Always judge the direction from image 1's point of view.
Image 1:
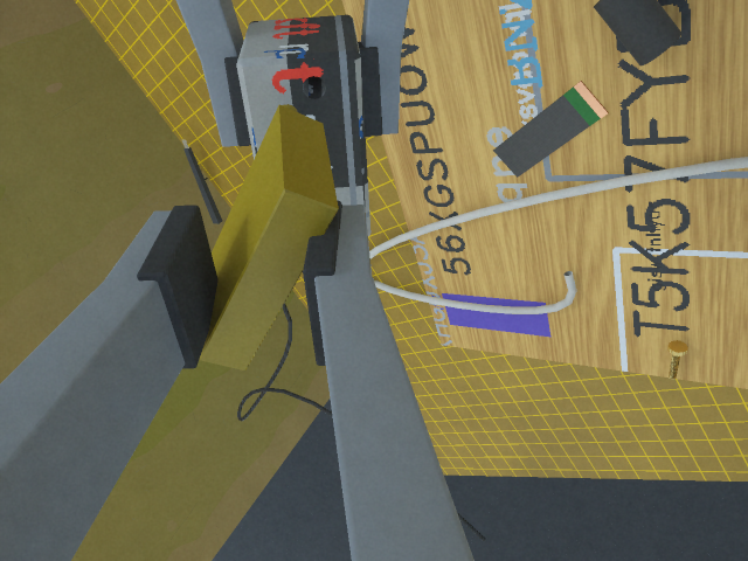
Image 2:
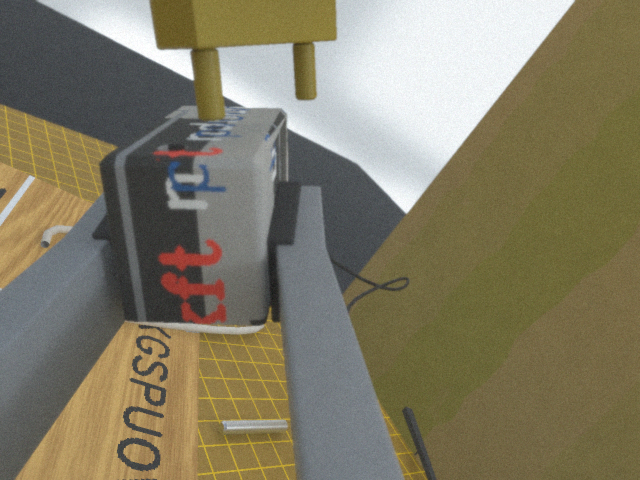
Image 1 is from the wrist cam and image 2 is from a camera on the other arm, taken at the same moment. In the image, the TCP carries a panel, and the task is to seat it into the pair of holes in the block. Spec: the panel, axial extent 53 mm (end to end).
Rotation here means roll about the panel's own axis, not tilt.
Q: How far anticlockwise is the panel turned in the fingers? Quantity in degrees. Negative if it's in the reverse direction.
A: -31

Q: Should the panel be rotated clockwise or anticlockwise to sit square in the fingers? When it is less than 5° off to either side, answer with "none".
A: Anticlockwise
